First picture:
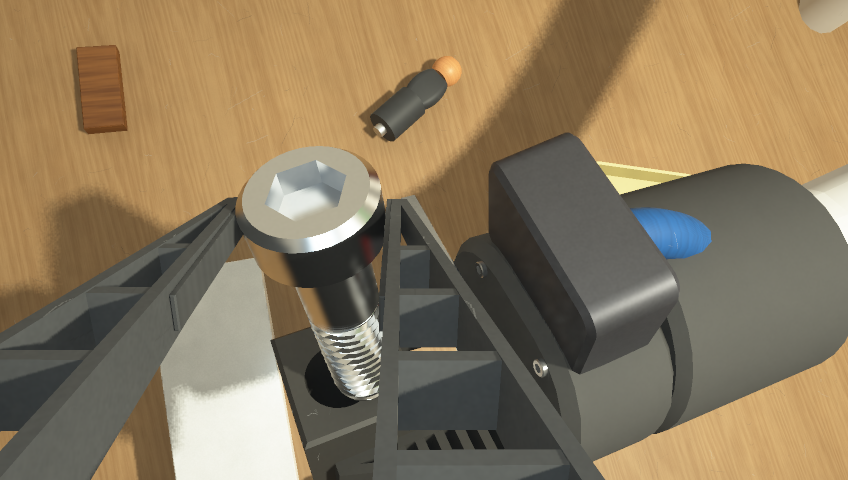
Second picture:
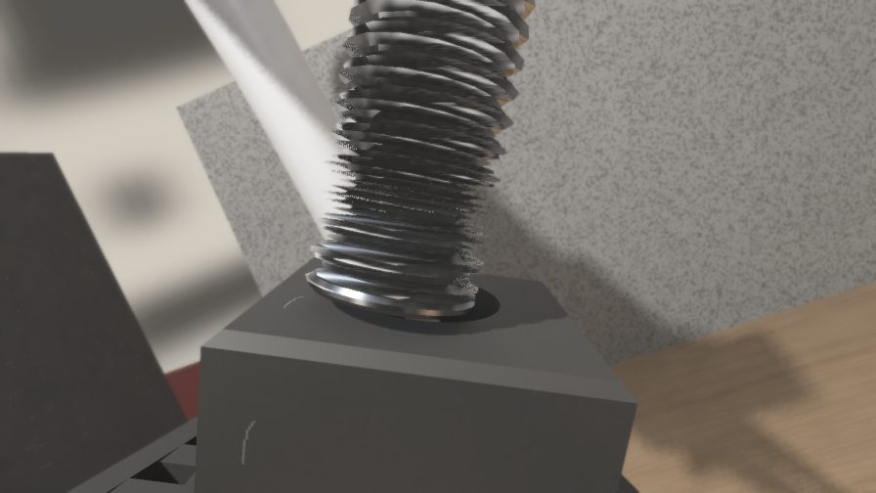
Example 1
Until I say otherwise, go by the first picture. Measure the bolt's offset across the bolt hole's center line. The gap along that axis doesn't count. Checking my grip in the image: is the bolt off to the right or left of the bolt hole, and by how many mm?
Right, 6.3 mm

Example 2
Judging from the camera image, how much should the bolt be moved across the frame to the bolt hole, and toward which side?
6.3 mm toward the left

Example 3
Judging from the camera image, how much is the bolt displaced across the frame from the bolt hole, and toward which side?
6.3 mm toward the right

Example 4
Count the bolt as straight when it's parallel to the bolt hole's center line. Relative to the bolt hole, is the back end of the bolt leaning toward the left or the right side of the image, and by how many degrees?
Toward the left side, 6.6 degrees
